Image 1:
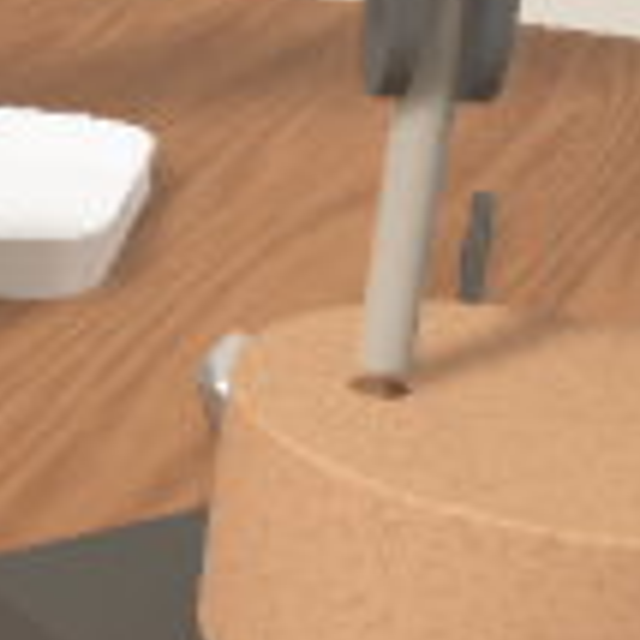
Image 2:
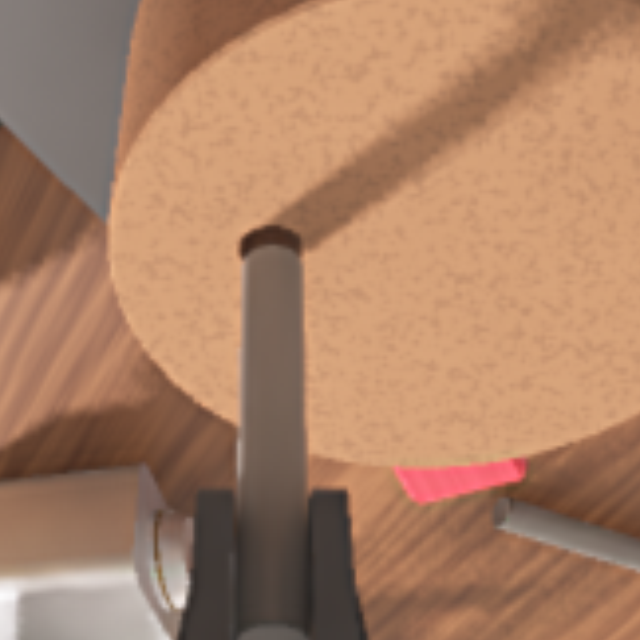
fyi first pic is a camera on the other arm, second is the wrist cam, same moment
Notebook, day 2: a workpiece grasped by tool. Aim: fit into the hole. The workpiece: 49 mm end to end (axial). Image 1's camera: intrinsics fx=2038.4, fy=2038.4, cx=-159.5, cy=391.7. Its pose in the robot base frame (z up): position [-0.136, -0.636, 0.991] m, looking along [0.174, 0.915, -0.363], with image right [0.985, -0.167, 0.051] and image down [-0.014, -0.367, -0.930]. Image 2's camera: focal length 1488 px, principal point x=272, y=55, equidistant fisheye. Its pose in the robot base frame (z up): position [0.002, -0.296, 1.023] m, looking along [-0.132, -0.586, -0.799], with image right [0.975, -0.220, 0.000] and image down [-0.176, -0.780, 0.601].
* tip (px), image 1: x=383, y=367
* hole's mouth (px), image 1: x=378, y=388
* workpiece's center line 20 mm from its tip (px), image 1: x=407, y=213
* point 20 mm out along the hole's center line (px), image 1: x=403, y=236
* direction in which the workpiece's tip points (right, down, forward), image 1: [-0.05, 0.93, 0.36]
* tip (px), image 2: x=272, y=265
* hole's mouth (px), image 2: x=271, y=249
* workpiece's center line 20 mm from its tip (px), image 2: x=272, y=402
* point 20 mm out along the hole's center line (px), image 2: x=271, y=383
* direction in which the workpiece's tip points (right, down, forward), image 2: [0.00, -0.60, 0.80]
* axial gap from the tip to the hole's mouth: 3 mm
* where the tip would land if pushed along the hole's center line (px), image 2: x=272, y=248
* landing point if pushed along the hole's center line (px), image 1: x=379, y=387
